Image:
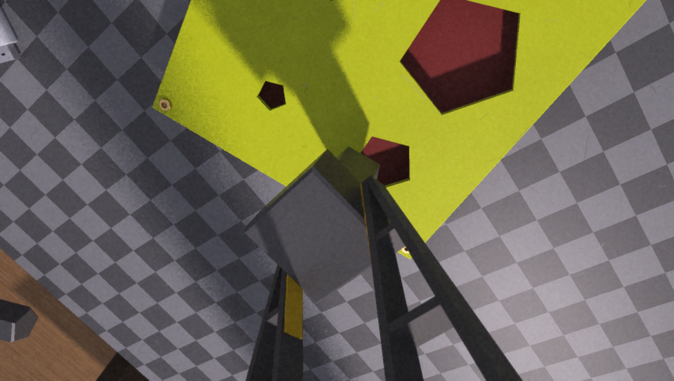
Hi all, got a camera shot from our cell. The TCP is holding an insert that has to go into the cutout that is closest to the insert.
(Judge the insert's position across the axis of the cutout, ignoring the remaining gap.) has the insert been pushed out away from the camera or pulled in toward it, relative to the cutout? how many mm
pushed out away from the camera, 2.1 mm
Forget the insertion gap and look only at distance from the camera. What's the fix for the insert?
Move it toward the camera.
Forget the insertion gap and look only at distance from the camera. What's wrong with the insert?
Too far from the camera.
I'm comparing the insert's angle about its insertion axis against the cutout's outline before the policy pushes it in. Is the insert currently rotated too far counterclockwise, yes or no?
No.
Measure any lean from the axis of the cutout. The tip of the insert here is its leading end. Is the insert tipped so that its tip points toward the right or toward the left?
Its tip points toward the right.
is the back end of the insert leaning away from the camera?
no
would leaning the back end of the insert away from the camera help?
yes
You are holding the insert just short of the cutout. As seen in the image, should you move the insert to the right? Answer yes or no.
Yes
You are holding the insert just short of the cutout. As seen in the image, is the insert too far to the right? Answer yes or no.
No
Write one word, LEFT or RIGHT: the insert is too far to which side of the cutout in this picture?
LEFT
